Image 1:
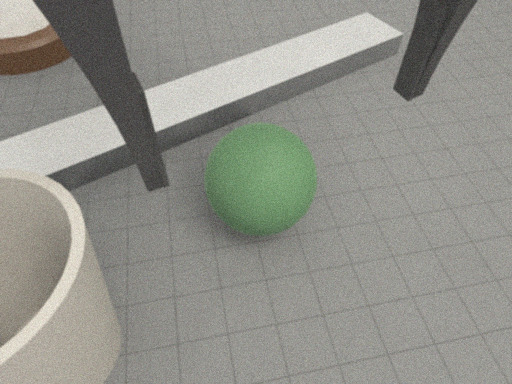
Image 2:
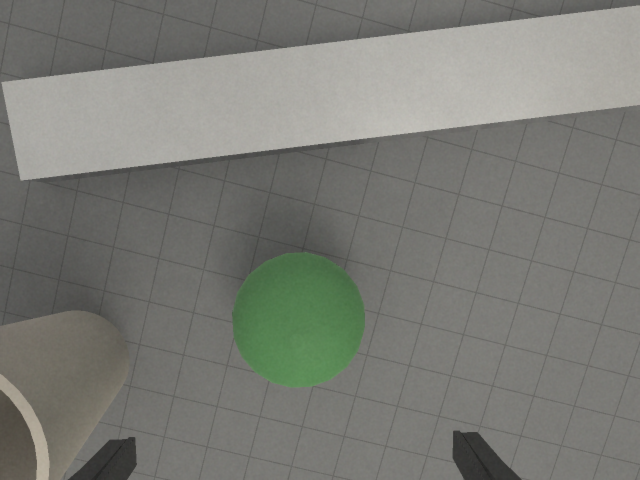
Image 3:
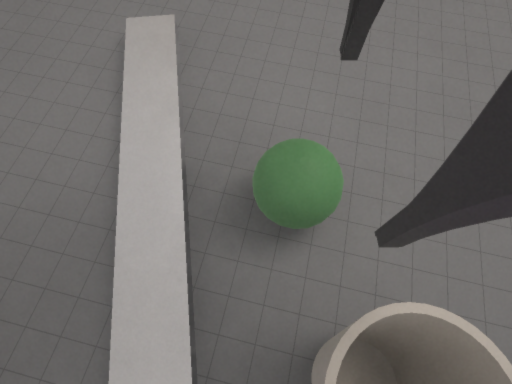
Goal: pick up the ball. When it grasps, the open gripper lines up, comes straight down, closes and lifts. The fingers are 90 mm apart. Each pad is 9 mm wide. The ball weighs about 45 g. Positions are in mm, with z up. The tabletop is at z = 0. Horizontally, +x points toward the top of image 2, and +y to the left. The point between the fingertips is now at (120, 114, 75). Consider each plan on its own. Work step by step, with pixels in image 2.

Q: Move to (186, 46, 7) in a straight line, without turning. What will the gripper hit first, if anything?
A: Path of the gripper's tip: (295, 447) to (457, 209)
Height above the table: 75 mm to 7 mm
After 49 mm, a finger hits the ball at (251, 330).
Answer: The ball

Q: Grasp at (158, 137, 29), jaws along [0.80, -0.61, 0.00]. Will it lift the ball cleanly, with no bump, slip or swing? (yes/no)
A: Open fingertips: (175, 372) and (312, 190)
Their height above the table: 29 mm
Way in: clear.
The fingers overlap it by 12 mm from their tips.
They meet a corner or a slope.
That's too steep for friction to hold.
Answer: no

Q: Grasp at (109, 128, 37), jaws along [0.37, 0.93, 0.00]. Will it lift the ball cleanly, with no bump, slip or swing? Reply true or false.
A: Open fingertips: (153, 373) and (374, 453)
Their height above the table: 37 mm
Way in: clear.
Between the pads: nothing. They close 8 mm to the side of it.
Answer: false
